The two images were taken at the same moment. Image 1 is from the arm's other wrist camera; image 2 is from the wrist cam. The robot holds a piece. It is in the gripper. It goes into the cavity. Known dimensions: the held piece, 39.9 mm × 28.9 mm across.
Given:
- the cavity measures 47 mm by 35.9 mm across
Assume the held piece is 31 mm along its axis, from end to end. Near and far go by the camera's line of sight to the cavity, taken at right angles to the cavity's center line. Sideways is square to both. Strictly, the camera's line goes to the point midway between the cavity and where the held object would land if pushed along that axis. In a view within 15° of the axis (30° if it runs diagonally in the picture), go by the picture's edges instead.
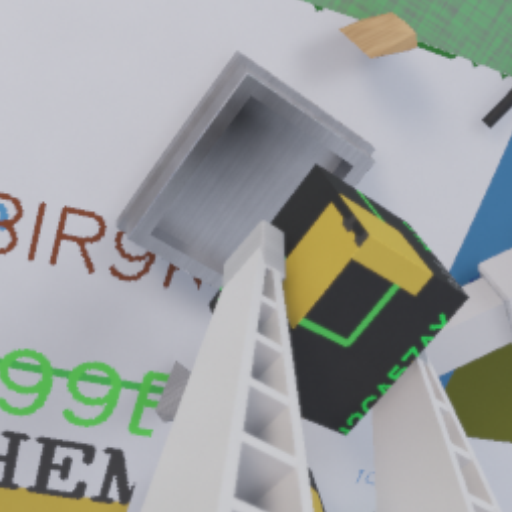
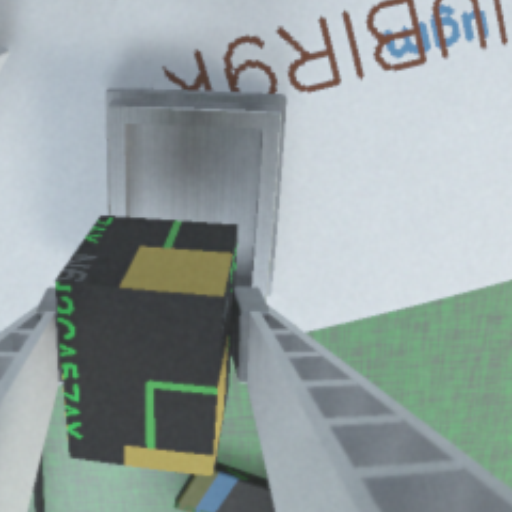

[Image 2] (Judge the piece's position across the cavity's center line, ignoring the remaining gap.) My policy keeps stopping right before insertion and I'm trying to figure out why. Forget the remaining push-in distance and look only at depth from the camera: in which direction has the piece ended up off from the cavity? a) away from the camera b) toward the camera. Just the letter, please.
a
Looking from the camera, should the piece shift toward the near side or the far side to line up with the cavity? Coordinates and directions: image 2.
Near side
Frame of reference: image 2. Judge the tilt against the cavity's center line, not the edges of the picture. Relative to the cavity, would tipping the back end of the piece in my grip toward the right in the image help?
Yes
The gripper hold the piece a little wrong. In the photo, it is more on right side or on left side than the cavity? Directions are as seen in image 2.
Left side
